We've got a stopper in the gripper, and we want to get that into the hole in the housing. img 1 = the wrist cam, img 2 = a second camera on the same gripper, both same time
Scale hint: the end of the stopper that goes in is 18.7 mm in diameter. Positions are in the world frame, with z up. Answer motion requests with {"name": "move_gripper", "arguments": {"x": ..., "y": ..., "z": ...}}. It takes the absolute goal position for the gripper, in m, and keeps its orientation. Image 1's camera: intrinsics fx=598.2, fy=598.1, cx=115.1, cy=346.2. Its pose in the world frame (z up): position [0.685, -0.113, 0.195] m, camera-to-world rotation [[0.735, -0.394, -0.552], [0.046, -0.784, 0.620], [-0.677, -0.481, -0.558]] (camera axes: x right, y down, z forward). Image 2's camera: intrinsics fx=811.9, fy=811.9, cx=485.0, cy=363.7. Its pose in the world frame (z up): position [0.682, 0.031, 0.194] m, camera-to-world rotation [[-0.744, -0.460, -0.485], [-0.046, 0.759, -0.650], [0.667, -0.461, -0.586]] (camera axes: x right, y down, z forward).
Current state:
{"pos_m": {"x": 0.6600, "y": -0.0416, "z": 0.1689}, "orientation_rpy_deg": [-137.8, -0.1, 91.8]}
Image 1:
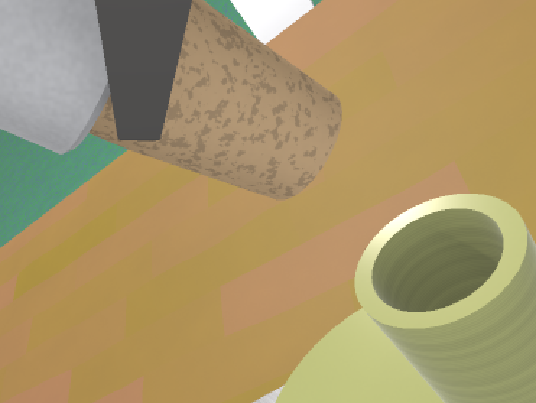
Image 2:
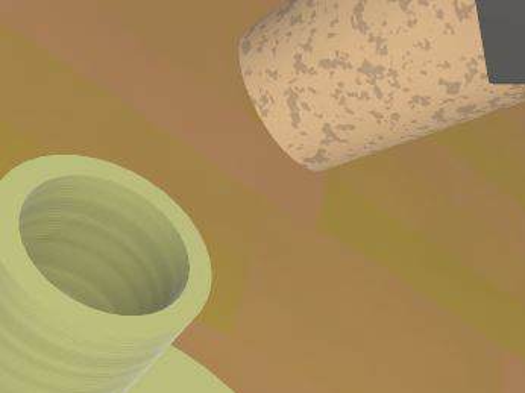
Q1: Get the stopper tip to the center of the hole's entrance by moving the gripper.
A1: {"name": "move_gripper", "arguments": {"x": 0.6656, "y": -0.0416, "z": 0.1373}}
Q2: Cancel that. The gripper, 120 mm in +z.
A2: {"name": "move_gripper", "arguments": {"x": 0.6600, "y": -0.0416, "z": 0.2889}}
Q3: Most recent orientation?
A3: [-137.8, -0.1, 91.8]
